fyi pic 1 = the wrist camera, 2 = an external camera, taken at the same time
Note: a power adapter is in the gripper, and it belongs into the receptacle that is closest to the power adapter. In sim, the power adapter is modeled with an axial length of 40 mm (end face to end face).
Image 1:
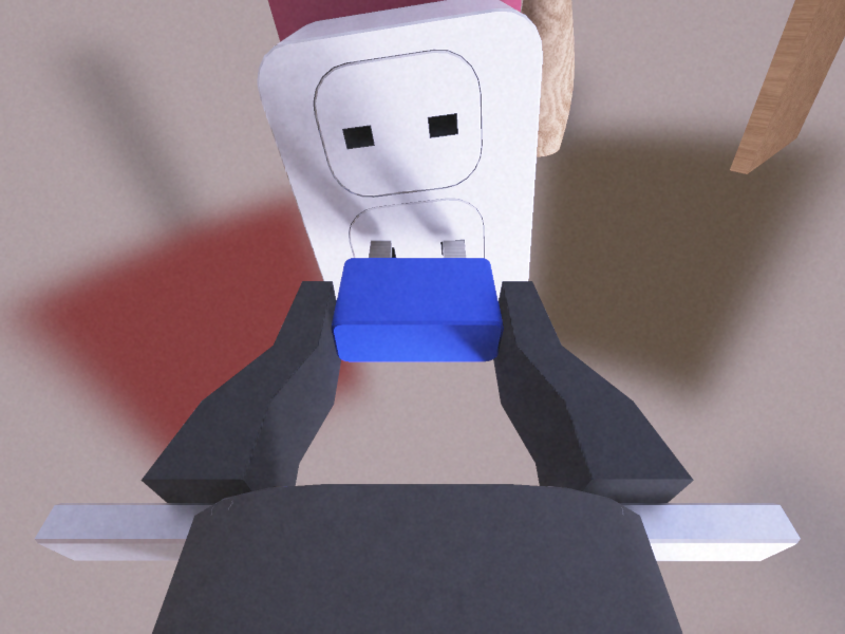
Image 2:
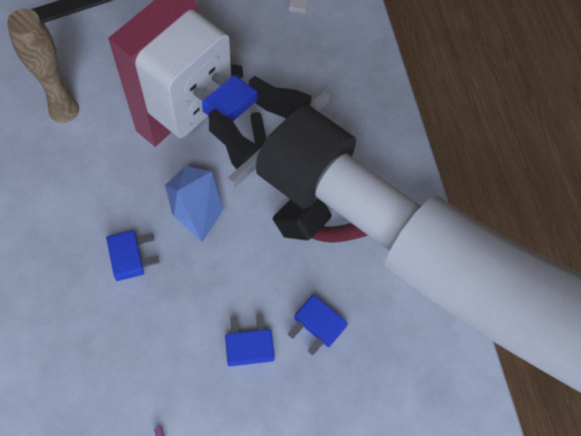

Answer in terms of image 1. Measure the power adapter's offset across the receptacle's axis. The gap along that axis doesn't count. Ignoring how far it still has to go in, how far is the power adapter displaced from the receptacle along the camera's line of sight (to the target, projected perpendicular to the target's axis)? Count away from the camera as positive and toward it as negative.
-3.6 mm
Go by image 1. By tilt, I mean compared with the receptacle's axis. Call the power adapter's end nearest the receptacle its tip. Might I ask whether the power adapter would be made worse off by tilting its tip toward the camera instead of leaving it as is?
Yes
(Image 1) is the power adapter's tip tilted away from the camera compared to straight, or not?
no
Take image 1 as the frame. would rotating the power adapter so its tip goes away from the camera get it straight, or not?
yes
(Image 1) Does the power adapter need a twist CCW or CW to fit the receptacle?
It needs a 7° twist CCW.
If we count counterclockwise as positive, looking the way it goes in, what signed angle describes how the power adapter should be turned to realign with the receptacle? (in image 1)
7°
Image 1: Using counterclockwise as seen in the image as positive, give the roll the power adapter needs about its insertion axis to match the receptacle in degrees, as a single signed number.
7
